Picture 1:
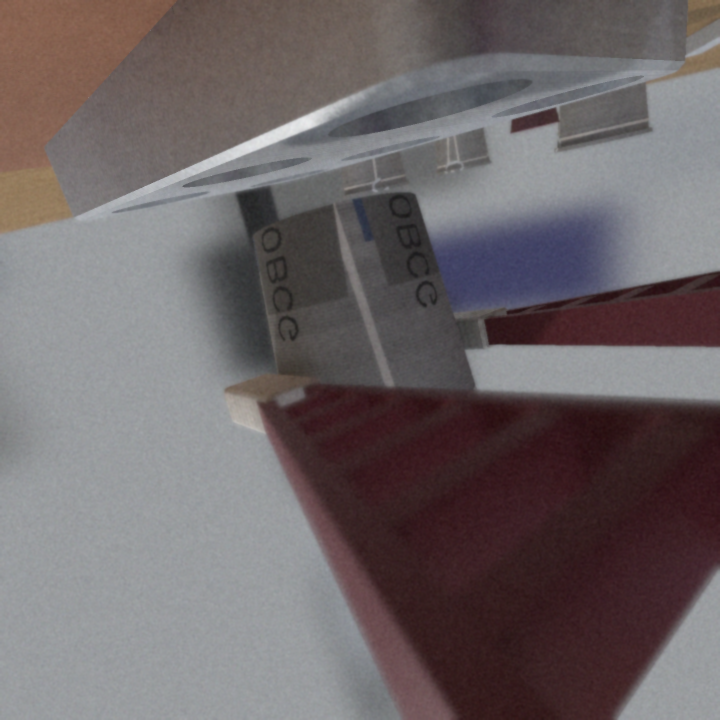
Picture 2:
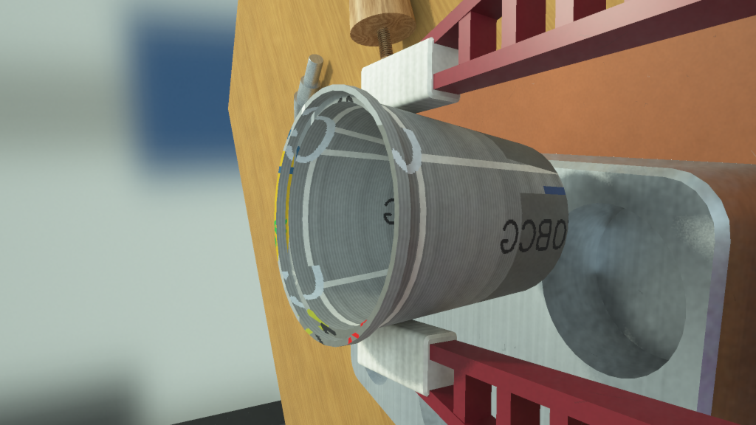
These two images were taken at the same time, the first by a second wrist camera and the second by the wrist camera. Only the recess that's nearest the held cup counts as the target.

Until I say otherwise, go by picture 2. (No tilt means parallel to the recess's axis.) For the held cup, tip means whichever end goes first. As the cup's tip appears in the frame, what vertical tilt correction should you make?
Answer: Tip tilted up
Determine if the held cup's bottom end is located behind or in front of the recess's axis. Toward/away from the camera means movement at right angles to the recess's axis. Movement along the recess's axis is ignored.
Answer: behind
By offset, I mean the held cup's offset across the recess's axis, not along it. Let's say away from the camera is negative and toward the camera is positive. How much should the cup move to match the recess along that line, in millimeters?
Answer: +9.7 mm
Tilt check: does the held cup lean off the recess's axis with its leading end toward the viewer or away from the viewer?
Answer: away
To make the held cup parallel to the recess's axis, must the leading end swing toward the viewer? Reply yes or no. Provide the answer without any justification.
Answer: yes
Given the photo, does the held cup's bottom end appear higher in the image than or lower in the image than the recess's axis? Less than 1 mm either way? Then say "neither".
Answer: higher
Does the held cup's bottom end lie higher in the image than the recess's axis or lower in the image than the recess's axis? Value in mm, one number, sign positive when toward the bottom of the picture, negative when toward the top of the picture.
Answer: -17.8
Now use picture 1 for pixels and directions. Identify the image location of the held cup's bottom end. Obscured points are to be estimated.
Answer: (334, 218)
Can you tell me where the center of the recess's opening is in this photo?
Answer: (425, 111)
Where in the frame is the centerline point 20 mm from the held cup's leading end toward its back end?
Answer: (358, 317)
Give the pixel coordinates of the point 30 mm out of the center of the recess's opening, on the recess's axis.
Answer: (448, 274)
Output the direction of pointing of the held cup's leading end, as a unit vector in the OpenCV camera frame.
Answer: [-0.24, -0.96, -0.17]
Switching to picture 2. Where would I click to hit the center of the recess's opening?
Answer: (602, 289)
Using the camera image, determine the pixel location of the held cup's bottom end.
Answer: (503, 217)
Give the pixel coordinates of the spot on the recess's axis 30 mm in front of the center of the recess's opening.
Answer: (483, 310)
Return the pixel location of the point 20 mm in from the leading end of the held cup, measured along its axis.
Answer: (433, 216)
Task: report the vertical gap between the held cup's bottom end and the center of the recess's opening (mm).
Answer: 14.5
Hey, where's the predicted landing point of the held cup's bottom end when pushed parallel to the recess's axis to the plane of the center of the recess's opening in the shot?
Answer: (554, 213)
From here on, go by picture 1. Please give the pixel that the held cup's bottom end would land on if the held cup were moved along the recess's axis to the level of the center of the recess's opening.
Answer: (316, 138)
